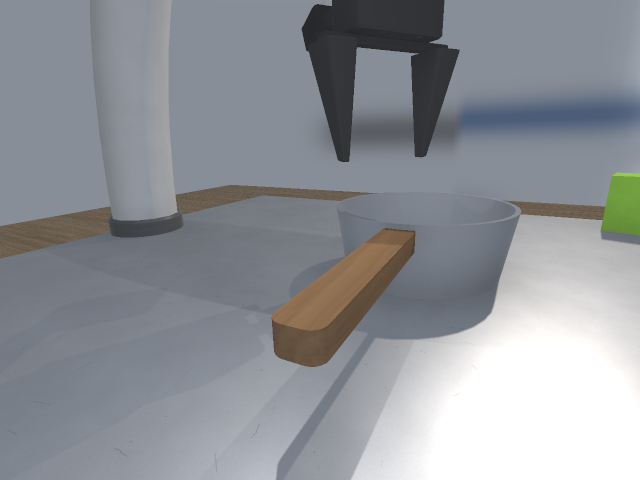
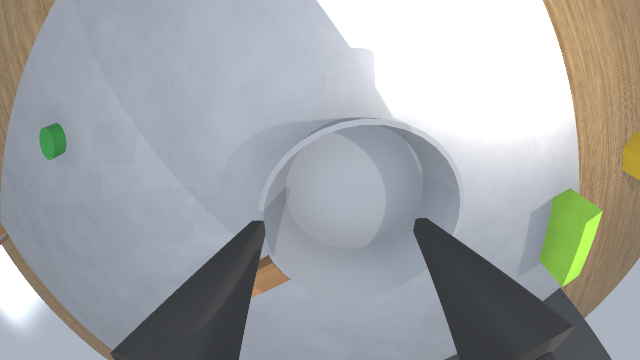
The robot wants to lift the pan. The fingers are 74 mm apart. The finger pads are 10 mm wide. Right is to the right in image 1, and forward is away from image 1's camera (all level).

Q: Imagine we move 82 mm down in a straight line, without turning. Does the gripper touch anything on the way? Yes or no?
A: Yes
